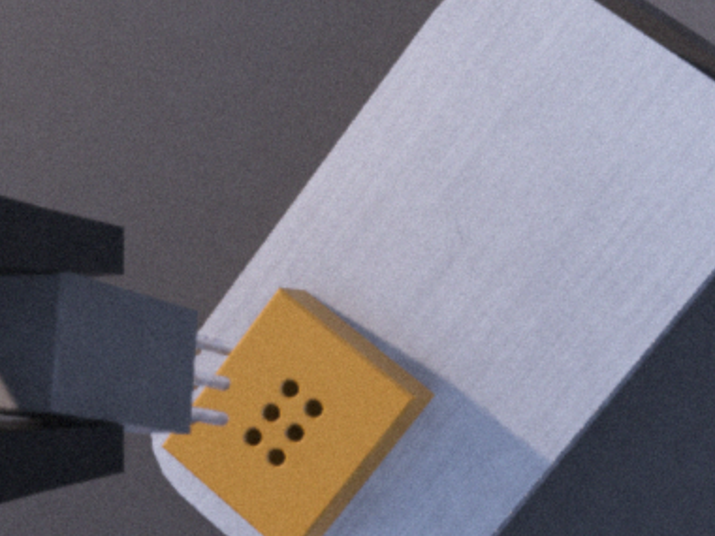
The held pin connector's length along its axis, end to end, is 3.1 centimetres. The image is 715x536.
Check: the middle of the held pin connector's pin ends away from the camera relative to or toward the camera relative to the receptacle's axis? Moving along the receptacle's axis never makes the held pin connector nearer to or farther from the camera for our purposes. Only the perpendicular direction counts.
Away
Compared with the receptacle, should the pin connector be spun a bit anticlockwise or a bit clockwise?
clockwise
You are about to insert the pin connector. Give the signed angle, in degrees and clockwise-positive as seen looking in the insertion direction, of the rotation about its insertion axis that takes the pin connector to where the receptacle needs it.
+38°
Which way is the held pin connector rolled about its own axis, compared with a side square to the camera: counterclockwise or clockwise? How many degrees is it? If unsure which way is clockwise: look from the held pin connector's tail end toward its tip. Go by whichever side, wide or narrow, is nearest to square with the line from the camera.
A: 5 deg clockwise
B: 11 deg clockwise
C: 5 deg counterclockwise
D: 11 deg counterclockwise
D
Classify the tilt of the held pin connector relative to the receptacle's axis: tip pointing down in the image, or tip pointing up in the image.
Down
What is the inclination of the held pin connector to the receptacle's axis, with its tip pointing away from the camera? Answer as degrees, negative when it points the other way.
-9
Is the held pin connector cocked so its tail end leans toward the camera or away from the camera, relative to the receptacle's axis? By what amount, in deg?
9 deg away
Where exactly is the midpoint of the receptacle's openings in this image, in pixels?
(283, 423)
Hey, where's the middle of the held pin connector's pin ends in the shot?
(209, 383)
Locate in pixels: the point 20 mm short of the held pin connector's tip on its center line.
(94, 358)
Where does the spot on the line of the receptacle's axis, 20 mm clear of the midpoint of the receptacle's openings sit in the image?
(221, 434)
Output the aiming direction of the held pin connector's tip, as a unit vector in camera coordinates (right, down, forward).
[0.53, 0.13, 0.84]
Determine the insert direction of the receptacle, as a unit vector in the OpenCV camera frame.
[0.38, -0.01, 0.92]
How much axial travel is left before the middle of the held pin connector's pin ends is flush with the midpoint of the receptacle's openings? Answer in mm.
18.8 mm
